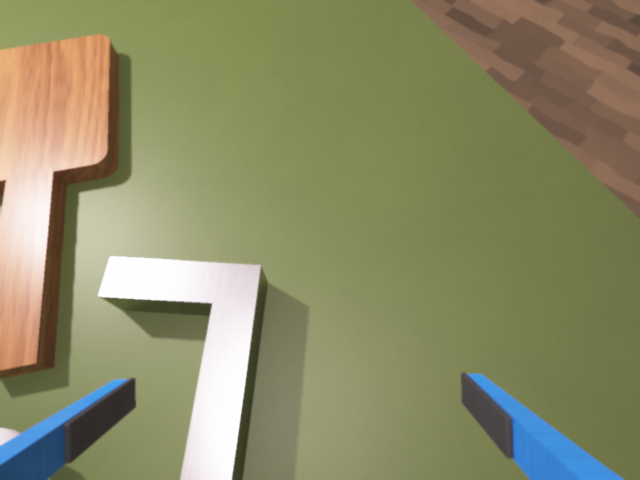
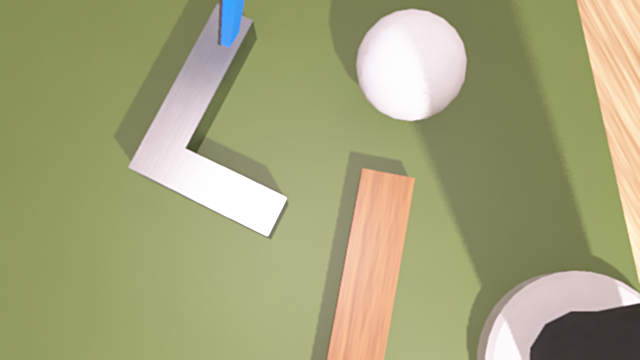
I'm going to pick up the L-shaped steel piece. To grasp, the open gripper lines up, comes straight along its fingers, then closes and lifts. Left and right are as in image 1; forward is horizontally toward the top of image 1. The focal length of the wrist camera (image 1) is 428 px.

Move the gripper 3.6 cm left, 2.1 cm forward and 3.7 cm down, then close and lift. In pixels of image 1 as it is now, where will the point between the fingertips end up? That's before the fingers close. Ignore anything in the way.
[218, 347]

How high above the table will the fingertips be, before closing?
3.4 cm

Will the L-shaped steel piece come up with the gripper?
No.
